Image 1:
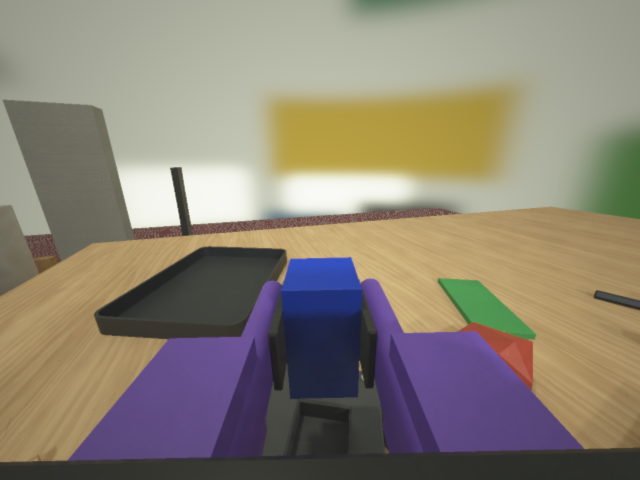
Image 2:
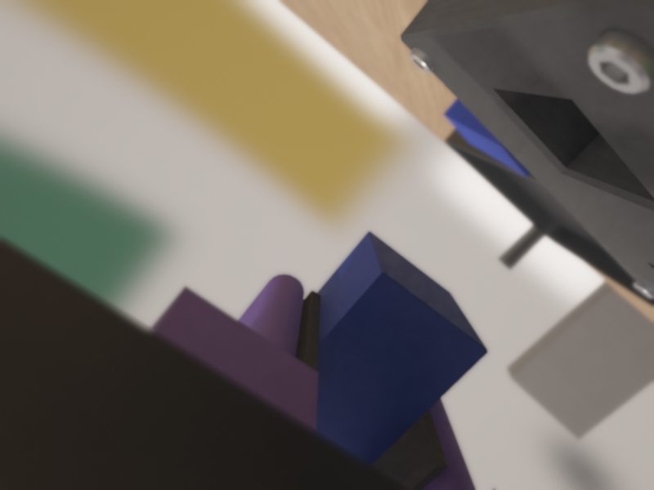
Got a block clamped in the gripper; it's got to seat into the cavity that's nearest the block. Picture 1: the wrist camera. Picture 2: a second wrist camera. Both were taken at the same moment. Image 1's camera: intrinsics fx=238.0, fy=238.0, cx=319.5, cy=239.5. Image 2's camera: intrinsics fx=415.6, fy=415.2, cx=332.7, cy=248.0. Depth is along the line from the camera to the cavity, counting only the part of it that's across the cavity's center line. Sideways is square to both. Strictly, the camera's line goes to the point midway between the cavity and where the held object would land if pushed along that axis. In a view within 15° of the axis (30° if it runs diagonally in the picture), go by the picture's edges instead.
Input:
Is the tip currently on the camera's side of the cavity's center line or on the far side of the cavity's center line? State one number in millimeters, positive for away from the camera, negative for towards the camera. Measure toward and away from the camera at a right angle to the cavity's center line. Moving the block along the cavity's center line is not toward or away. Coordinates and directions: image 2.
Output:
-1
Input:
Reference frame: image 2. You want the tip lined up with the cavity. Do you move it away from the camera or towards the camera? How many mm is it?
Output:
1 mm away
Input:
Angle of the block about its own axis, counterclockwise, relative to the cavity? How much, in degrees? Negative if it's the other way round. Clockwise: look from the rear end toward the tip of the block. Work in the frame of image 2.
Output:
9
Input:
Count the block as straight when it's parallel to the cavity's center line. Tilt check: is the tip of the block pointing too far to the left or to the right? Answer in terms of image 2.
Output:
left
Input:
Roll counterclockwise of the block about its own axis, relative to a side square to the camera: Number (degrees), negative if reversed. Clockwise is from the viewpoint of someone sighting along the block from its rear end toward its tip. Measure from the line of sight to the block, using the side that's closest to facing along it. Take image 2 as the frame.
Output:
-25
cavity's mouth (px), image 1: [320, 430]
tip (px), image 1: [323, 370]
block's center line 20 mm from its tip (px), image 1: [322, 324]
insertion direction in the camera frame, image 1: [0.00, 0.95, 0.31]
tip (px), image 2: [422, 283]
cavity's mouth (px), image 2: [565, 145]
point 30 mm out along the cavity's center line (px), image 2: [431, 282]
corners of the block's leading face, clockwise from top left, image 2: [369, 230], [451, 292], [489, 351], [382, 271]
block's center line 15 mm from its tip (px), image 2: [367, 343]
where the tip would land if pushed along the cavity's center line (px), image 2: [561, 141]
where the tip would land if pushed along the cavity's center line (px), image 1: [322, 430]
